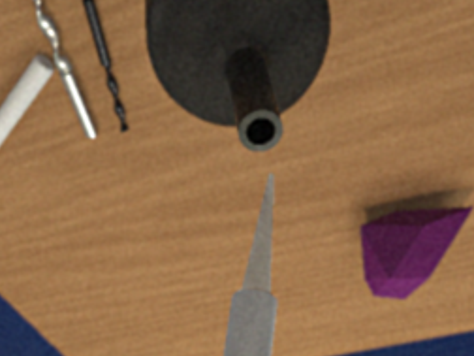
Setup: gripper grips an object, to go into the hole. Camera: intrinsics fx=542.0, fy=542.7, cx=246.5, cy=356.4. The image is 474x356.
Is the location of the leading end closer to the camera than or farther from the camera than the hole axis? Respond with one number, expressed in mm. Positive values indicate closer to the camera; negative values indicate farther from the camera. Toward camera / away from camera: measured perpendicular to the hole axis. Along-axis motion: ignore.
0
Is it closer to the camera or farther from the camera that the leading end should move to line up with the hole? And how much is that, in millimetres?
0 mm
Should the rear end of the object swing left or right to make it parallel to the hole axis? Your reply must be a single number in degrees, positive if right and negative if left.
17
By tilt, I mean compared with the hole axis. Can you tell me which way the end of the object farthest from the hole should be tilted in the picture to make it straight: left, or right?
Right
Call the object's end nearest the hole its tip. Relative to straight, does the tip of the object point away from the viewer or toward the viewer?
toward
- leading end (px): [271, 175]
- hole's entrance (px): [260, 131]
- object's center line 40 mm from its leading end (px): [250, 331]
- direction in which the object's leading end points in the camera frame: [0.13, -0.95, 0.30]
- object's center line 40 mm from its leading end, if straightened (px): [300, 301]
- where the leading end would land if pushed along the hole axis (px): [261, 132]
